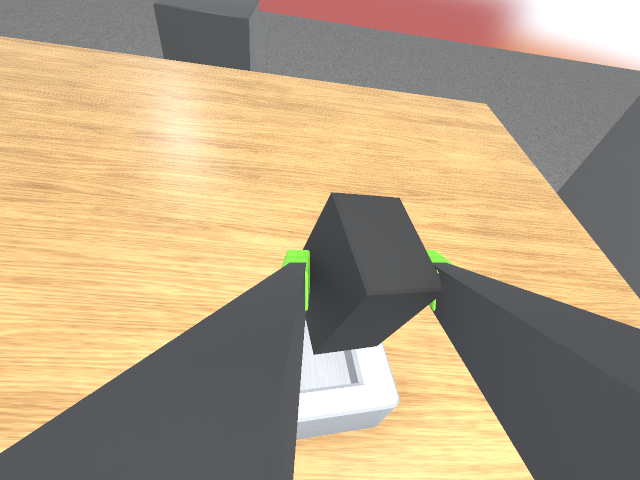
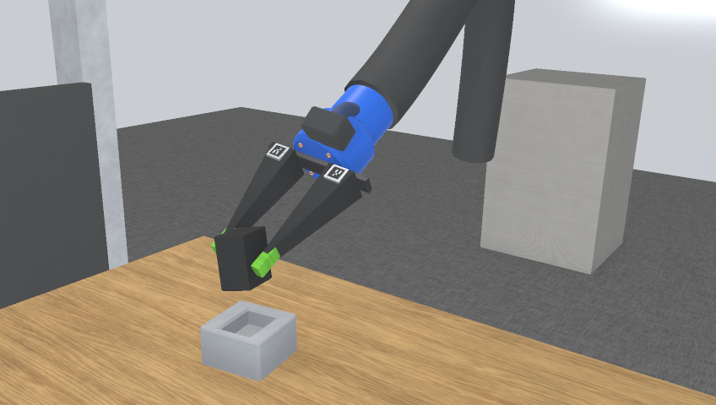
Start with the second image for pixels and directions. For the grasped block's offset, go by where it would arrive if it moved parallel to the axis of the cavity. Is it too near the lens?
No
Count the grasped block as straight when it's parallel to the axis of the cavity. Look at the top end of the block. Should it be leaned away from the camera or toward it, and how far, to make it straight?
Toward the camera, 10 degrees
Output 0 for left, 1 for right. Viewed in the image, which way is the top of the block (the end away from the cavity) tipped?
0
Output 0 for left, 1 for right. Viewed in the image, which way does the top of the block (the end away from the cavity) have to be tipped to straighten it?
1
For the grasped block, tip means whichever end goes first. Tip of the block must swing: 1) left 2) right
1
